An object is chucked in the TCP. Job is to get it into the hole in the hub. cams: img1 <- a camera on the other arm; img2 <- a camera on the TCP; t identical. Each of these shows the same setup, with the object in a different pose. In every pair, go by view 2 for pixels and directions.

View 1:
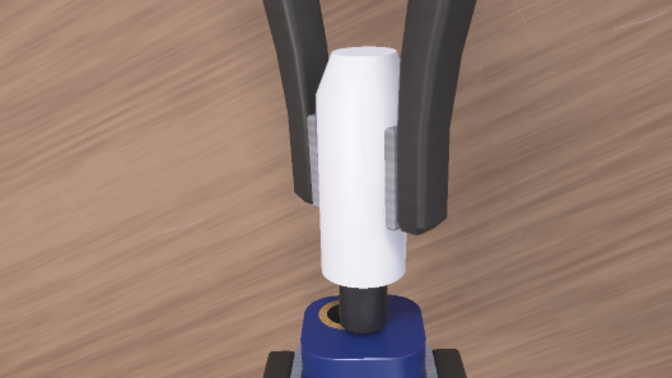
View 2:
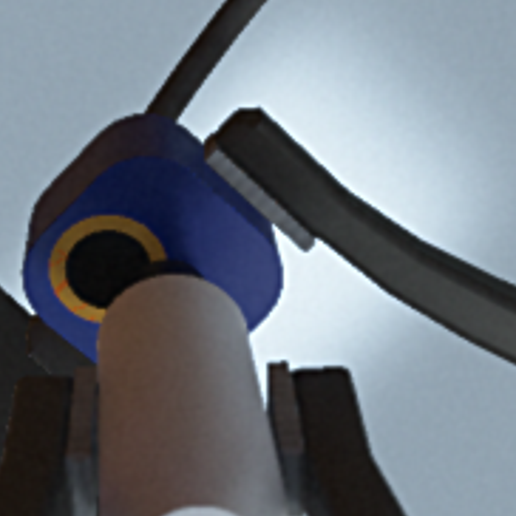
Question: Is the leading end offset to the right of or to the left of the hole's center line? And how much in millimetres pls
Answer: Right, 7.0 mm

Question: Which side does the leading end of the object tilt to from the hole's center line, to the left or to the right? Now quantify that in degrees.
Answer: Left, 1°

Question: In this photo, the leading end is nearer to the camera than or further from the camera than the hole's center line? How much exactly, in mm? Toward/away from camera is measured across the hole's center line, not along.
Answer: Further, 2.9 mm
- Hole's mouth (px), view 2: (108, 270)
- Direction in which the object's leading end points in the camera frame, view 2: [-0.01, -0.42, 0.91]
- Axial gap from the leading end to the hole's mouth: 0.6 mm

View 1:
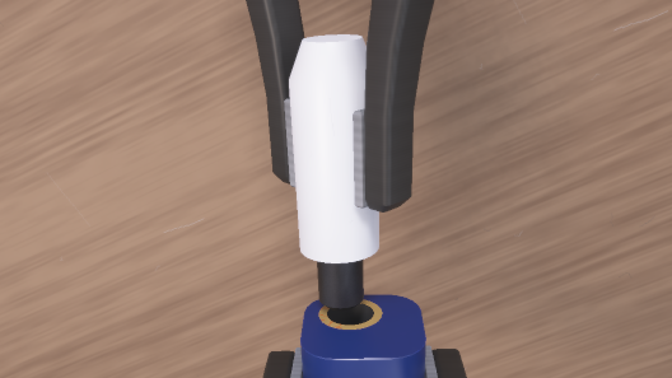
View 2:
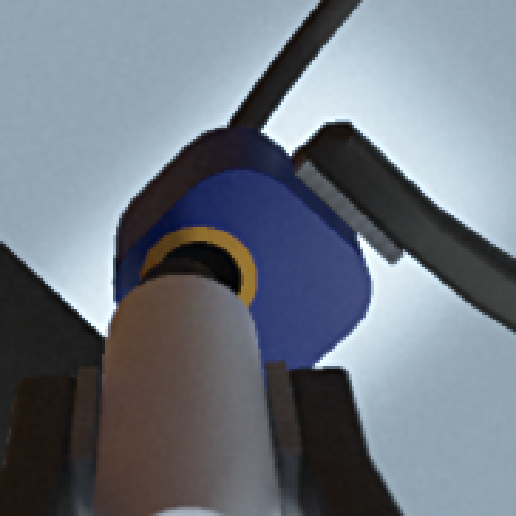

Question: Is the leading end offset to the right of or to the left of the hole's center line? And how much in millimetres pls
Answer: Left, 2.4 mm

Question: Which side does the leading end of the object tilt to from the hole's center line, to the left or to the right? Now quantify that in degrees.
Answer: 0°

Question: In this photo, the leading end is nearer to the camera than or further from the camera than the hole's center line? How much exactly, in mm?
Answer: Further, 0.3 mm
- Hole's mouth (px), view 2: (198, 280)
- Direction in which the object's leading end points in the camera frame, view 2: [0.03, -0.43, 0.90]
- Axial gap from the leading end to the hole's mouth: 1.9 mm
